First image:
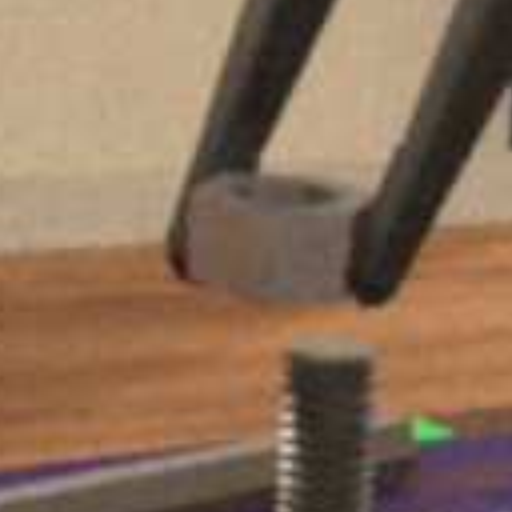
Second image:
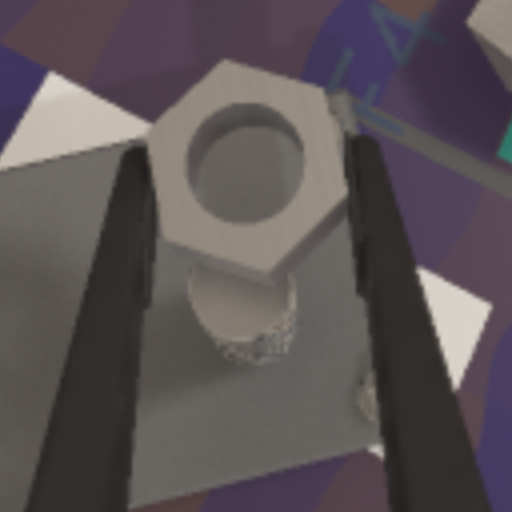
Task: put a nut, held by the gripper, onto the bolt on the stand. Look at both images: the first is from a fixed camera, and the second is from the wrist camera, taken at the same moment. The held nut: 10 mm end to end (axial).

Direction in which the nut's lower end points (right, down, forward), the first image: [-0.07, 0.89, 0.45]
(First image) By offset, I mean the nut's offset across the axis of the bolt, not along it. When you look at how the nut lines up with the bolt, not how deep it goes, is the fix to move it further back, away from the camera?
Yes
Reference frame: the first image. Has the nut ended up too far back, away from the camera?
No
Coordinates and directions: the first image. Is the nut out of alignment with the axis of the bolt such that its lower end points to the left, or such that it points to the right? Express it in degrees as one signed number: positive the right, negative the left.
-1.4
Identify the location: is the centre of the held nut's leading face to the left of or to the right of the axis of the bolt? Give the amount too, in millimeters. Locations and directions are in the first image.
Left, 6 mm
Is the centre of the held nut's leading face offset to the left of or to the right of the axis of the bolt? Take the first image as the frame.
Left
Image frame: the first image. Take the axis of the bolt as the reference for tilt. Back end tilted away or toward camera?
toward
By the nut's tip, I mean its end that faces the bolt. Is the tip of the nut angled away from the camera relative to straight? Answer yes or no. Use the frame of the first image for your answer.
yes
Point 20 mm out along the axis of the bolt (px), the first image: (337, 176)
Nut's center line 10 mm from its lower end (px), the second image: (245, 162)
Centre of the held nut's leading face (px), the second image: (253, 183)
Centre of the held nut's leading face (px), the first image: (280, 280)
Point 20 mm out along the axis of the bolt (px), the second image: (231, 261)
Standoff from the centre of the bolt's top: 9 mm
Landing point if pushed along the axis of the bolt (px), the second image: (256, 197)
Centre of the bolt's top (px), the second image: (240, 284)
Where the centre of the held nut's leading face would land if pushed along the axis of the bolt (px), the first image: (278, 357)
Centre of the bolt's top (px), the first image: (330, 345)
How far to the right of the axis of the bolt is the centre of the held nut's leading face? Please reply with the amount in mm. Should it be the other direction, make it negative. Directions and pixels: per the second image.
2
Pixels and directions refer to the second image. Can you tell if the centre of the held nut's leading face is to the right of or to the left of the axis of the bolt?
Right
